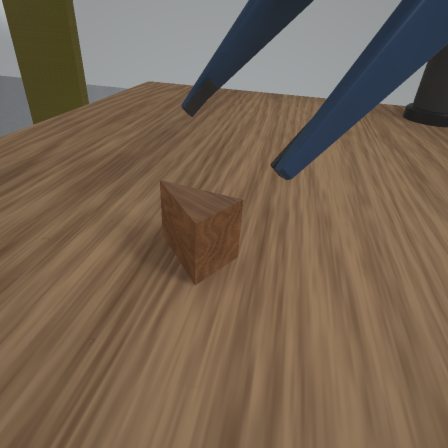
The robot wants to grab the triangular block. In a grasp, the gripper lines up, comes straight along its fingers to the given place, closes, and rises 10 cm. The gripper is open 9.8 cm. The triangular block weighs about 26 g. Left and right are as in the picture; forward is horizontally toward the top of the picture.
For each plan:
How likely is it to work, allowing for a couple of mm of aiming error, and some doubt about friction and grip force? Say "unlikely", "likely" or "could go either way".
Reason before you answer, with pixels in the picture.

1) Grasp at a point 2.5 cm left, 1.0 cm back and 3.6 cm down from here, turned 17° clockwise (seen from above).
Open fingertips: (171, 167) and (181, 255)
Their height above the table: 4.2 cm
Way in: clear.
The fingers overlap it by 0.4 cm from their tips.
They meet a corner or a slope.
That's too steep for friction to hold.
Answer: unlikely
